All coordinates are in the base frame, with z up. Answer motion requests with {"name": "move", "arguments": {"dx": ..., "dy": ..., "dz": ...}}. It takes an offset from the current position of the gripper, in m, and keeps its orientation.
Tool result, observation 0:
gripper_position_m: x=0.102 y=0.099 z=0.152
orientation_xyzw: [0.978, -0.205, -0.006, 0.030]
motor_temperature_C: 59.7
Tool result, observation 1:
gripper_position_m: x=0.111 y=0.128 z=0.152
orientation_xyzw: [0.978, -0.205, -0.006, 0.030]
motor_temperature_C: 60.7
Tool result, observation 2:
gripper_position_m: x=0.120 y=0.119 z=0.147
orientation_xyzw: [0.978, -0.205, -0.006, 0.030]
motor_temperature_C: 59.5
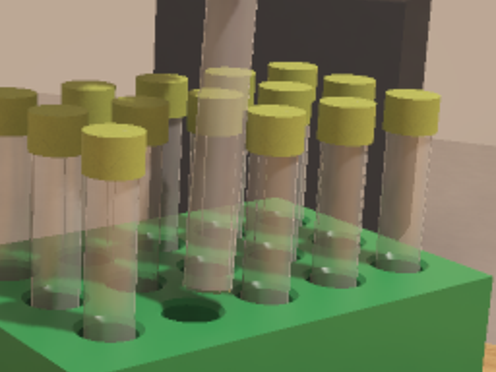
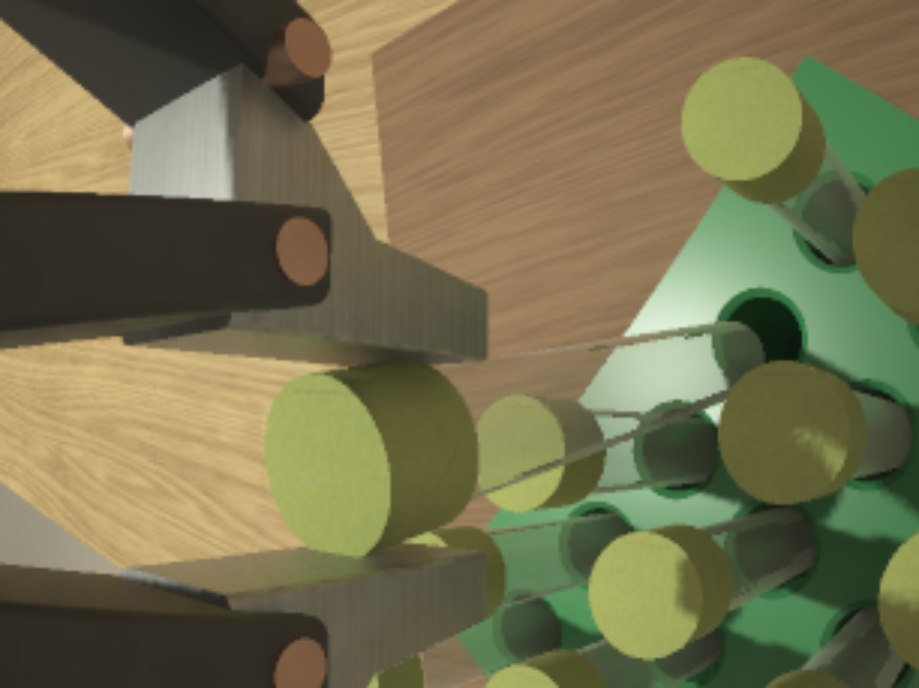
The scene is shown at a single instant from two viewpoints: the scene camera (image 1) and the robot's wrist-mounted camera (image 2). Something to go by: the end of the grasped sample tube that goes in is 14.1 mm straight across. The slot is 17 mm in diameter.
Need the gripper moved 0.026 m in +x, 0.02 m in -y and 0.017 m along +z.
{"name": "move", "arguments": {"dx": 0.026, "dy": -0.020, "dz": 0.017}}
